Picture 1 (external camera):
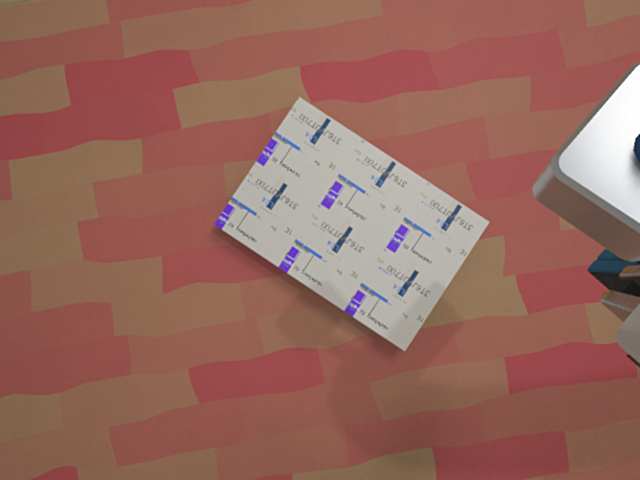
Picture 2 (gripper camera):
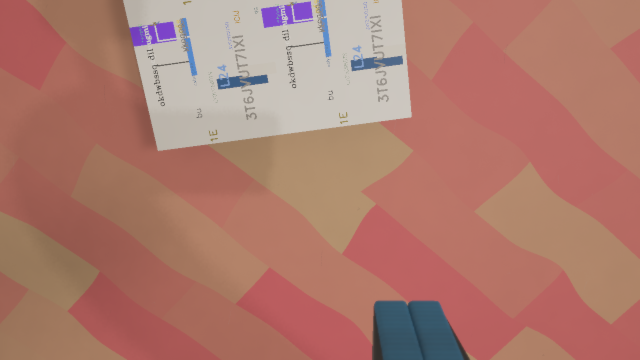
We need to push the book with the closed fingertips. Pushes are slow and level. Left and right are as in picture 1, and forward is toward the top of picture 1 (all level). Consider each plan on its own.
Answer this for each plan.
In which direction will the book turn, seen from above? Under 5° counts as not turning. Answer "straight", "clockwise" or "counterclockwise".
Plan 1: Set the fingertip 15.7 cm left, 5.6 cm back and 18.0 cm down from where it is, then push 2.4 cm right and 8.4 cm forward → straight
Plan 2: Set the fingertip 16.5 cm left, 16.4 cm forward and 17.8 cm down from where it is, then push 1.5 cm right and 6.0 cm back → counterclockwise
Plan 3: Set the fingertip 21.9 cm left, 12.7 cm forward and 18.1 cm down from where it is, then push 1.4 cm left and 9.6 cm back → counterclockwise
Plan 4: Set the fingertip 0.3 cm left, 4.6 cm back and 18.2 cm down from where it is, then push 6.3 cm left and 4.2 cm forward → straight
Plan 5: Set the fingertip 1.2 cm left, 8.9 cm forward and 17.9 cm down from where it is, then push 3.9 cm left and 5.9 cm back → clockwise
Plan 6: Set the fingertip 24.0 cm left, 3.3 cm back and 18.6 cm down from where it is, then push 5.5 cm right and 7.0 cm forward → clockwise
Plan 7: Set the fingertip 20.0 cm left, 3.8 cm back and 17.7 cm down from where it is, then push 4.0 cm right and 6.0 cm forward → clockwise
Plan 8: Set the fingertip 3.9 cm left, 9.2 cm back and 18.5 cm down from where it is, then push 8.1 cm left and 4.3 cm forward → clockwise
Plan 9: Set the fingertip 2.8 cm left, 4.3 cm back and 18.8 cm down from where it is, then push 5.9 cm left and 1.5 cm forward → clockwise
